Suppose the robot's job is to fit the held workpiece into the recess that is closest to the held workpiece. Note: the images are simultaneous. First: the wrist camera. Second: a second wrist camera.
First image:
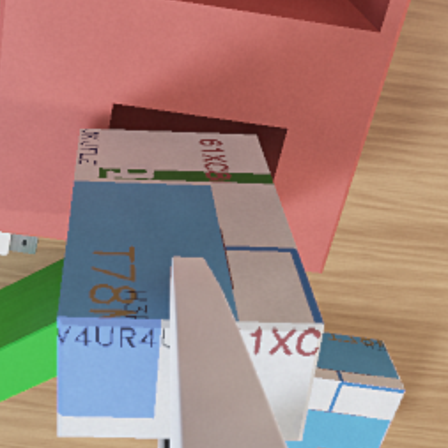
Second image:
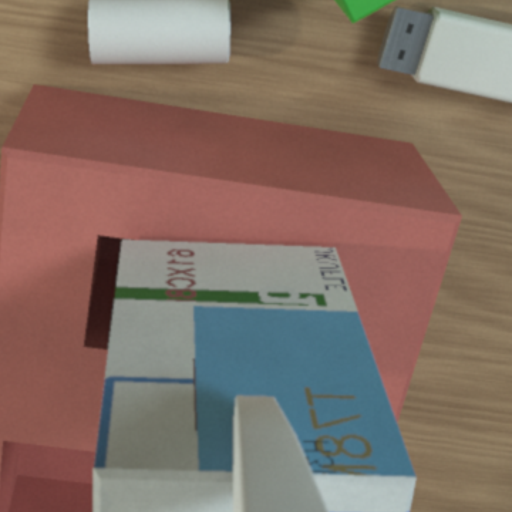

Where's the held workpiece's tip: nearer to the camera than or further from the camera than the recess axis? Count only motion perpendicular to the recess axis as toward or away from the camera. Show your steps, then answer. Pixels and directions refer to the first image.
The first image: tip at (165, 176), recess at (190, 163)
The second image: tip at (225, 298), recess at (193, 306)
Let g be the gap along the axis, d the offset away from the first image's camera, and s the offset to the right in the first image
s ≈ -7.0 mm
In the first image it looks 2.2 mm out along the axis: 0.45 g + 0.89 d + 0.03 s = 2.2
In the second image it looks -1.5 mm out along the axis: 0.47 g - 0.88 d + 0.1 s = -1.5
Solving: g = 1.7 mm, d = 1.8 mm
Answer: further
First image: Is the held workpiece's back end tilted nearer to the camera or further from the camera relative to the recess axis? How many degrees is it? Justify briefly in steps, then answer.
Tip at (165, 176)
30 mm back along its center line: (171, 238)
If it were straight, that would be at (171, 238)
The difference has a component of 0.0 px further from the camera
At about 3.8 px/mm, that's 0.0 / 3.8 = 0.0 mm
Its back end leans asin(0.0 / 30) = 0° that way
Answer: 0 degrees
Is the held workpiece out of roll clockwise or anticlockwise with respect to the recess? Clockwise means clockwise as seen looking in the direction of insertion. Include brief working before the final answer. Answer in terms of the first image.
Across its tip, its midline runs from (83, 174) to (246, 179)
Matched to the recess, that would run from (84, 165) to (244, 187)
So it's rolled about 7° anticlockwise
Answer: anticlockwise
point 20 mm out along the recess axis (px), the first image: (197, 201)
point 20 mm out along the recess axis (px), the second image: (195, 354)
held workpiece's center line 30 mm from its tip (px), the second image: (232, 373)
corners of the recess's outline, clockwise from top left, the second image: (97, 234), (308, 264), (282, 372), (83, 346)
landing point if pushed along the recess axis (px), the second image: (224, 294)
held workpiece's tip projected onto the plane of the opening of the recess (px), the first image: (164, 173)
